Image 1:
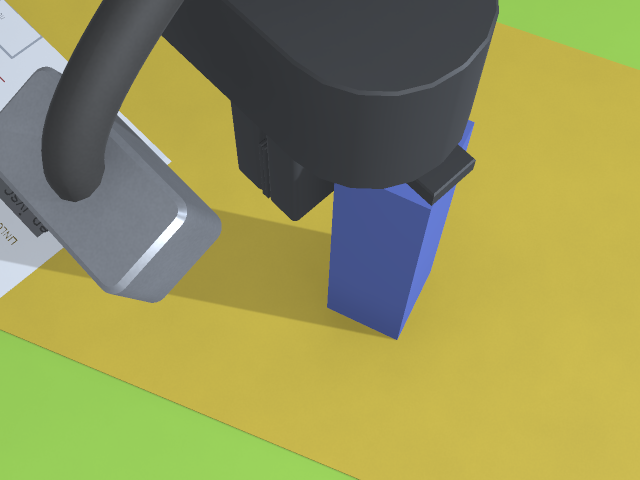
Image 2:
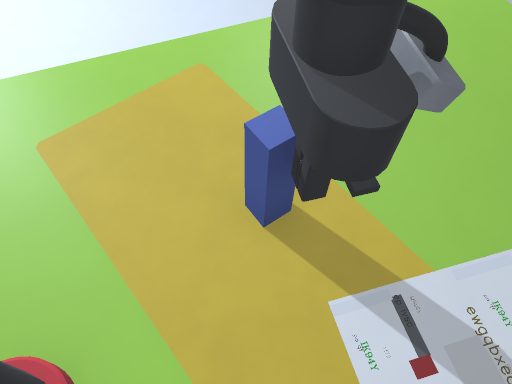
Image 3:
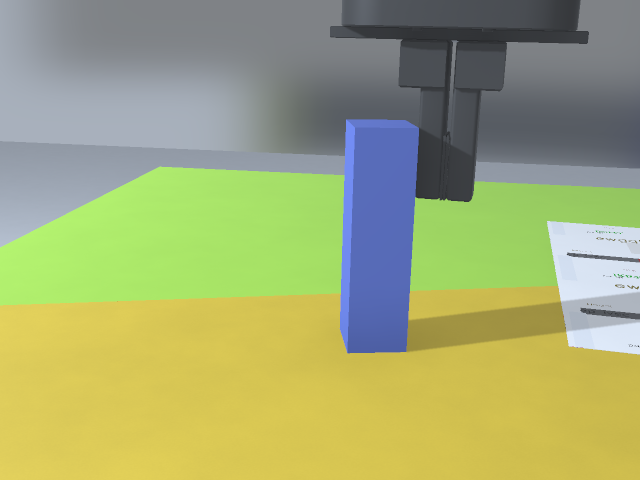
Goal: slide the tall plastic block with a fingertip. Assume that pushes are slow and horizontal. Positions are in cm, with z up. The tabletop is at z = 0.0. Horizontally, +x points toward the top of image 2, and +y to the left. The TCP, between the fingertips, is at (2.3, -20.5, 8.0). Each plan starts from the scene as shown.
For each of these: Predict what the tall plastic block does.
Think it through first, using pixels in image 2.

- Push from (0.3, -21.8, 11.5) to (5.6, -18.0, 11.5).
Center of mass: (270, 172)
Path: (333, 181) to (278, 124)
The push is 11.5 cm up, and the edge of the base is 1.7 cm past the center of mass.
Tipping takes table friction over about 0.1, and most tables have more.
Answer: It starts to tip over.

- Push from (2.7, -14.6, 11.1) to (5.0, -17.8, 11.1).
Center of mass: (270, 172)
Path: (234, 156) to (276, 134)
The push is 11.1 cm up, and the edge of the base is 1.7 cm past the center of mass.
Tipping takes table friction over about 0.2, and most tables have more.
Answer: It starts to tip over.
